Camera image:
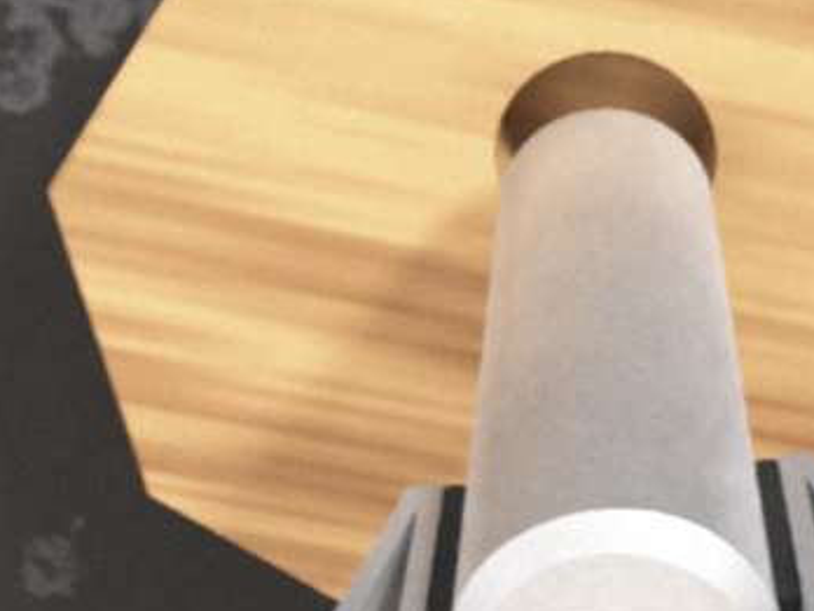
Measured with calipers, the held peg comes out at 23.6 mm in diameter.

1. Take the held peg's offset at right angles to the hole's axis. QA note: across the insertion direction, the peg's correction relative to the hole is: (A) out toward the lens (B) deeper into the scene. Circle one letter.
A

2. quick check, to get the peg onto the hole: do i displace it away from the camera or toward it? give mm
toward the camera, 2.2 mm

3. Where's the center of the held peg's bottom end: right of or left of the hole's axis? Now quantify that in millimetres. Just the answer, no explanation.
0.2 mm right

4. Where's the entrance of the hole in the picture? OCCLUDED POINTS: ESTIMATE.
[605, 157]

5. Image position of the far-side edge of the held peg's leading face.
[602, 279]

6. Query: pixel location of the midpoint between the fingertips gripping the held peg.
[613, 498]

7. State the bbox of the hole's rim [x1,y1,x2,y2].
[493, 51, 716, 257]

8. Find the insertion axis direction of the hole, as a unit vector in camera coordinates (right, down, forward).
[0.02, -0.40, 0.92]

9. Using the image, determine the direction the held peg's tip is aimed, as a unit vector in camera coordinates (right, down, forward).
[0.00, -0.40, 0.92]

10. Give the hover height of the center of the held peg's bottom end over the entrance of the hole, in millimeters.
7.6

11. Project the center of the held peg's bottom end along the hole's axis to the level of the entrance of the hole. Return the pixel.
[606, 175]

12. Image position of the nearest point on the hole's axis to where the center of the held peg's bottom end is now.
[604, 182]

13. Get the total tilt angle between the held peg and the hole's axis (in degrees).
1
